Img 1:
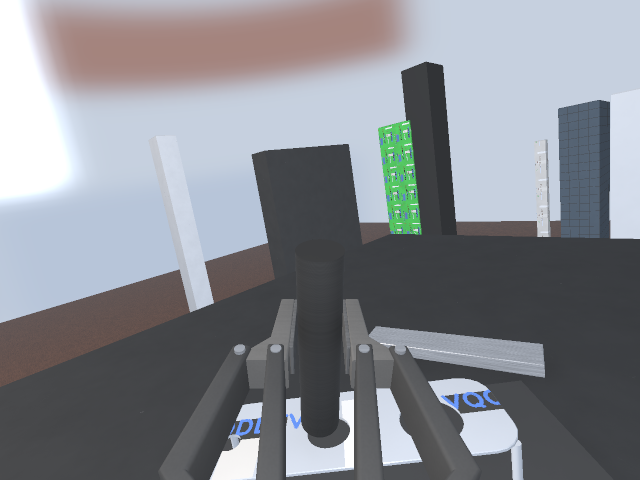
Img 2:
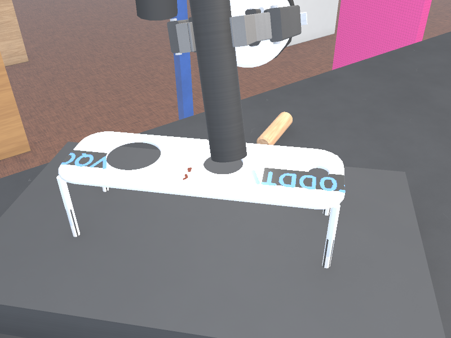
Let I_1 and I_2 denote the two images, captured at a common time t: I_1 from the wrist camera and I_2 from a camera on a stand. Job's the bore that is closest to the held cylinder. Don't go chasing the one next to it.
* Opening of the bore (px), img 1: (328, 430)
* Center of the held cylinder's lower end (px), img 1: (319, 419)
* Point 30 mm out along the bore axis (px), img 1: (321, 386)
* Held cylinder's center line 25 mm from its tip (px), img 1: (319, 390)
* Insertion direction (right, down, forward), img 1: [0.16, 0.97, 0.18]
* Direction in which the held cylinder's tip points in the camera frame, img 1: [0.00, 0.90, 0.43]
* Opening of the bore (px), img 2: (223, 162)
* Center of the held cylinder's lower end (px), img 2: (229, 156)
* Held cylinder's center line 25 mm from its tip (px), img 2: (224, 118)
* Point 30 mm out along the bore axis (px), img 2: (222, 122)
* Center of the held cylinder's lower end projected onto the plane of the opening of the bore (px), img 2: (229, 165)
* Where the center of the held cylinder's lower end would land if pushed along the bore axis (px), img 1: (321, 429)
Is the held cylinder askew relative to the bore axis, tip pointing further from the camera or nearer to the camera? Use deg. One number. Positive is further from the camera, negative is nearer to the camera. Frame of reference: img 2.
-16.1
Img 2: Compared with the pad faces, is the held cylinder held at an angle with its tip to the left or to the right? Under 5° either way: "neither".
neither
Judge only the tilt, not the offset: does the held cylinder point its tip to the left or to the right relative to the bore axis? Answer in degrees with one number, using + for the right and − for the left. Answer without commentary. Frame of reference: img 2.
6.1
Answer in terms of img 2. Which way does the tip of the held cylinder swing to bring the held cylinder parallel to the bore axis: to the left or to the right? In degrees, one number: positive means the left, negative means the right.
6.1
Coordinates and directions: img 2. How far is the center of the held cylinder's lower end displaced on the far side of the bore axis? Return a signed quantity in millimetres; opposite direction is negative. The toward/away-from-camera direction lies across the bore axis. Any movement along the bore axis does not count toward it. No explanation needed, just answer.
-3.0
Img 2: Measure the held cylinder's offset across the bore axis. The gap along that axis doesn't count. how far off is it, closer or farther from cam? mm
closer, 3.0 mm
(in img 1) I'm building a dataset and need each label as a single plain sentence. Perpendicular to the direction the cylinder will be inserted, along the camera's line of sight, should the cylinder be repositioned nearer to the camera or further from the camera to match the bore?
It should be repositioned nearer to the camera.
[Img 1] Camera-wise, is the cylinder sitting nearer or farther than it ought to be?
farther
